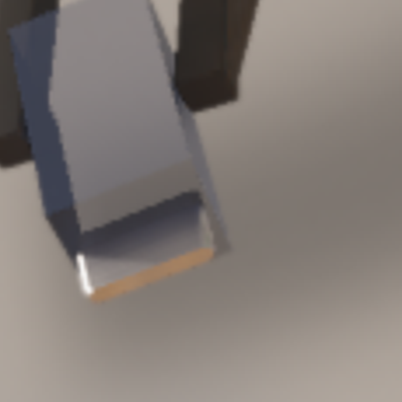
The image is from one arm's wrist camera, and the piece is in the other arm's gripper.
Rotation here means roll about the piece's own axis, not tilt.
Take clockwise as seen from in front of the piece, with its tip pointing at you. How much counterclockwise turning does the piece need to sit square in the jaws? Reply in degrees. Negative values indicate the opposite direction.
8

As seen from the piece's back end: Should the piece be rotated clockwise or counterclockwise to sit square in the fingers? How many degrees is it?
clockwise, 8°

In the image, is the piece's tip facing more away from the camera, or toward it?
toward
